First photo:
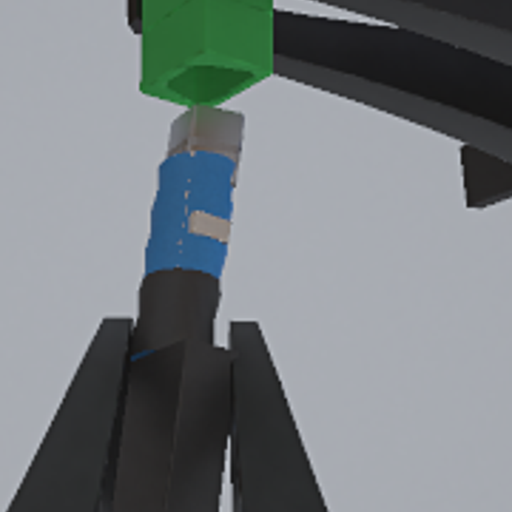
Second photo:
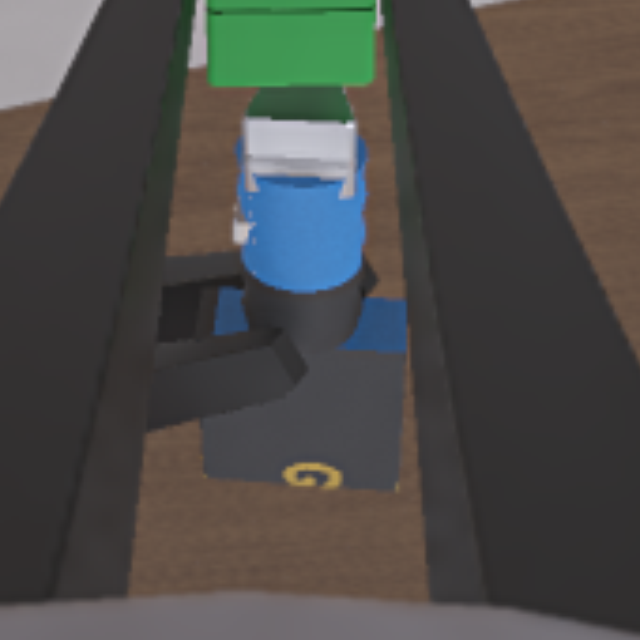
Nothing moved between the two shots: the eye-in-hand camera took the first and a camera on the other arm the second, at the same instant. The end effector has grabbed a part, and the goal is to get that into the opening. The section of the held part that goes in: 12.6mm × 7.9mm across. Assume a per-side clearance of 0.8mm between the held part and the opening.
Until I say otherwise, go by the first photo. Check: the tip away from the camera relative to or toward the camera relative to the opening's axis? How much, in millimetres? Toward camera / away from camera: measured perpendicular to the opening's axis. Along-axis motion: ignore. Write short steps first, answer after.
The first photo: tip at [204, 121], opening at [205, 84]
The second photo: tip at [301, 96], opening at [289, 52]
Let g be the gap along the axis, d the offset away from the first photo's camera, and s the offset to the right in the first photo
s ≈ 0.1 mm
In the first photo it looks 5.5 mm out along the axis: 0.9 g + 0.43 d = 5.5
In the second photo it looks 1.3 mm across the axis (right is positive): 0.84 d - 0.55 s = 1.3
Solving: g = 5.3 mm, d = 1.6 mm
So: Away, 1.6 mm
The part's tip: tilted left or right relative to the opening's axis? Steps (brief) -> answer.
Tip at [204, 121]
50 mm back along its center line: [157, 445]
If it were straight, that would be at [199, 452]
The difference has a component of 42.2 px left
At about 7.23 px/mm, that's 42.2 / 7.23 = 5.8 mm
Its back end leans asin(5.8 / 50) = 7° that way, so its tip points right
So: Right
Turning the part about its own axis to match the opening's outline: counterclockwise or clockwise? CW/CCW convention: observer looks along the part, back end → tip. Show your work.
Across its tip, its midline runs from [183, 112] to [226, 129]
Matched to the opening, that would run from [184, 111] to [224, 130]
So it's rolled about 7° counterclockwise
So: Clockwise
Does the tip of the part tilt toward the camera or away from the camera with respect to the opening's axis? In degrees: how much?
Away, 4°
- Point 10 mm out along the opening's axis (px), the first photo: [204, 146]
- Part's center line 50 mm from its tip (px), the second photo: [302, 378]
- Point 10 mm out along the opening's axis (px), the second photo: [289, 125]
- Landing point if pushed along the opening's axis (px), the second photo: [301, 57]
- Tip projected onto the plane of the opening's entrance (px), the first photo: [205, 88]
